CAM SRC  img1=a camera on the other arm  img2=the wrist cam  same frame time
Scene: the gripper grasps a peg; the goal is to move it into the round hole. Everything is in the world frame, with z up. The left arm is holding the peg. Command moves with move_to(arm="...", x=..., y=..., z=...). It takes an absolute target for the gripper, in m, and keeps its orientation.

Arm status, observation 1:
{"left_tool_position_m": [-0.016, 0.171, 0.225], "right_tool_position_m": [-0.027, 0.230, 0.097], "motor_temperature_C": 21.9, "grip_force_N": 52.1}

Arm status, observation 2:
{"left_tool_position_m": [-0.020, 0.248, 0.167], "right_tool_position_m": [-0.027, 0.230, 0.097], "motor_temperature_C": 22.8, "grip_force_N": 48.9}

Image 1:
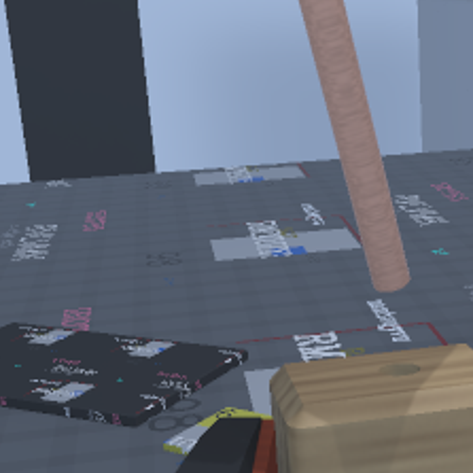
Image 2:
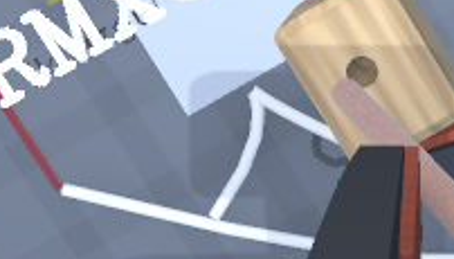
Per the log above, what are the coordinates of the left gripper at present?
[-0.020, 0.248, 0.167]
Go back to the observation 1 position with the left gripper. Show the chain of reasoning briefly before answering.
Now at [-0.020, 0.248, 0.167]
Move by [0.004, -0.077, 0.058]
x: -0.020 + 0.004 = -0.016
y: 0.248 - 0.077 = 0.171
z: 0.167 + 0.058 = 0.225
Final answer: move_to(arm="left", x=-0.016, y=0.171, z=0.225)
